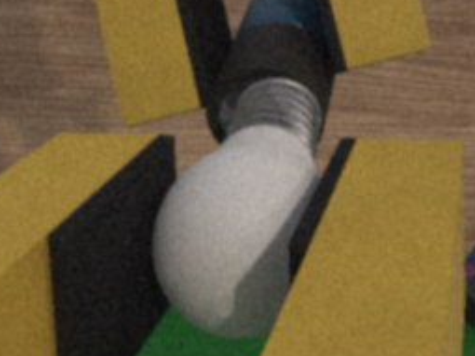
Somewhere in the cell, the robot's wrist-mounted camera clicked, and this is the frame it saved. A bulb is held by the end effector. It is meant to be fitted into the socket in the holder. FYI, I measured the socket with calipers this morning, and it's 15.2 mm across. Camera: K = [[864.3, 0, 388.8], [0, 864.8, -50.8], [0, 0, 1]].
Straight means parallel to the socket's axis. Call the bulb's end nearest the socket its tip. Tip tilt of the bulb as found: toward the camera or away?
As found, the tip is tilted 4° away from the camera.

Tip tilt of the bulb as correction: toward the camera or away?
As correction, the tip should be tilted 4° toward the camera.

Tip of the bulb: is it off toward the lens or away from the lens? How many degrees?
Away from the lens, 4°

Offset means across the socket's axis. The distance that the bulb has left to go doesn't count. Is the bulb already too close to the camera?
Yes

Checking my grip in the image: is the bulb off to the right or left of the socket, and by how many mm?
Right, 2.0 mm

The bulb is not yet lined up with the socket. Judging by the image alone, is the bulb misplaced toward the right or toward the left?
Toward the right

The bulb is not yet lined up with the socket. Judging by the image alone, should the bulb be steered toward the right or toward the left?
Toward the left
